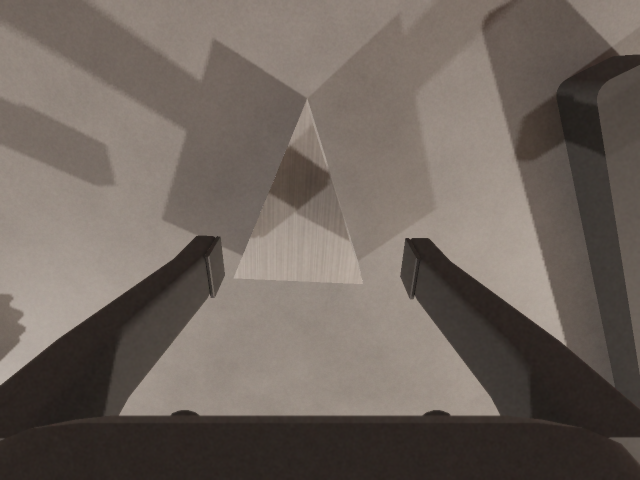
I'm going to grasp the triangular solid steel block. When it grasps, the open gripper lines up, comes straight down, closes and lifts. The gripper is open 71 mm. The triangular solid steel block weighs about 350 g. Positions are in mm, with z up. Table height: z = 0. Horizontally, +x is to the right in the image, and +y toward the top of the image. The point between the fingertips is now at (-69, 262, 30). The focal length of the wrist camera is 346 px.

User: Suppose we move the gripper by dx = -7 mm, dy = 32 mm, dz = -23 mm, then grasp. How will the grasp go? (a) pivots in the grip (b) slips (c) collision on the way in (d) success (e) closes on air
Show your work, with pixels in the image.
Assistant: Open fingertips: (210, 162) and (381, 164)
Their height above the table: 7 mm
Way in: clear.
The fingers overlap it by 14 mm from their tips.
Width at the pads: 25 mm
Once gripped, the pads press on it about 20° from head-on.
Weight: about 350 g
Center of mass: (301, 220), 24 mm horizontally from the middle of where it's gripped
The pads can hold that.
Answer: d
